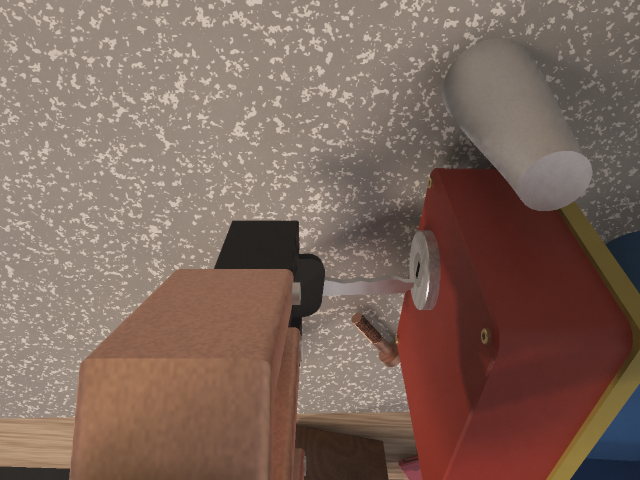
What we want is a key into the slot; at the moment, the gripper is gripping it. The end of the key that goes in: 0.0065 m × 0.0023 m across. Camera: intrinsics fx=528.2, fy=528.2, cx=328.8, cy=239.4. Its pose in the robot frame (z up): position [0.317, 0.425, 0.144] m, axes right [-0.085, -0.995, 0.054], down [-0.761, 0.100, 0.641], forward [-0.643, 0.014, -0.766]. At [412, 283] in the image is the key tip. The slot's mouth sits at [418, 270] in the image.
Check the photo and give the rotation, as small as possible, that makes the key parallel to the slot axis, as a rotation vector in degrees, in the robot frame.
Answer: [-7, 1, 5]
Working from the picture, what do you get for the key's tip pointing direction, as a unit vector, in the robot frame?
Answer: [-0.22, -0.97, -0.13]
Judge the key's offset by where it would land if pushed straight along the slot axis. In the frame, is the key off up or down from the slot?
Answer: down
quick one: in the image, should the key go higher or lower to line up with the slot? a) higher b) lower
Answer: a
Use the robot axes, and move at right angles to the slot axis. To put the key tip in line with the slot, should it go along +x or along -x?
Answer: -x
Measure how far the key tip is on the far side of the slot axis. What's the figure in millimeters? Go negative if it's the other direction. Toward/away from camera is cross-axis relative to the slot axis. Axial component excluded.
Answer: -8.1
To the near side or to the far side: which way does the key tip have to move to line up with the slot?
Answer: far side
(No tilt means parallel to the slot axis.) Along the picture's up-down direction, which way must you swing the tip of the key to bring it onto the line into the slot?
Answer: Downward
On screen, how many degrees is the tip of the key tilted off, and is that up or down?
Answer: 2°, up
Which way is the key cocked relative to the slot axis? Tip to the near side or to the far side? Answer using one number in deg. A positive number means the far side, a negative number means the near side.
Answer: 9
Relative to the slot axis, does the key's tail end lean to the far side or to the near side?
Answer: near side
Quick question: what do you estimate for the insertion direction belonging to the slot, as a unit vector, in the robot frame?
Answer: [-0.14, -0.99, 0.00]
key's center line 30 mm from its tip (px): [325, 285]
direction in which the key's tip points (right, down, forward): [0.97, -0.01, 0.23]
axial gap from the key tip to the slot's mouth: 3.9 mm
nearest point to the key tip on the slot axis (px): [407, 270]
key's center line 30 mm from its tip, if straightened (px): [323, 282]
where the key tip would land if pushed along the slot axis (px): [424, 283]
